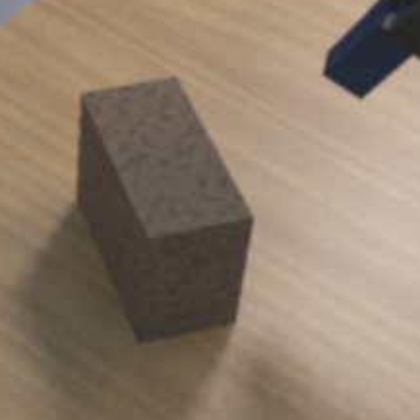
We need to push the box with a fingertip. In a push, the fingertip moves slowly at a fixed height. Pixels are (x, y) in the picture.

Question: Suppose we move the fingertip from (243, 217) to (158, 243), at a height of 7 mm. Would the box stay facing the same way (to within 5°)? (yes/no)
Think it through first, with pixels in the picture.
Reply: In the picture, it goes mostly left.
The center of mass is at (157, 207). Projected to the push's height, it's at (153, 245).
The push's line passes through the center of mass.
Pushing left, through the center of mass, slides it with almost no turn.
Answer: yes
